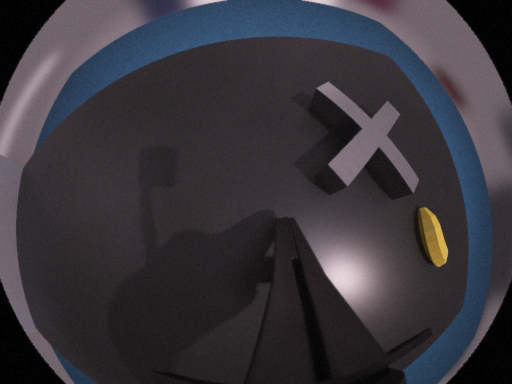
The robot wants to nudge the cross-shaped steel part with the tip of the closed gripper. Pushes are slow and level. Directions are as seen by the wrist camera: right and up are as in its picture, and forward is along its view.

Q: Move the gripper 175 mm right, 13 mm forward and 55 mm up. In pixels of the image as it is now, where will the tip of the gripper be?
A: (413, 168)

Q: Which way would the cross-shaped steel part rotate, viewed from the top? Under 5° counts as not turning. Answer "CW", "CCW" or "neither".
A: CCW

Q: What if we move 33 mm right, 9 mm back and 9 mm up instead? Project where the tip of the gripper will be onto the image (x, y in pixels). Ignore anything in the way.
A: (327, 214)
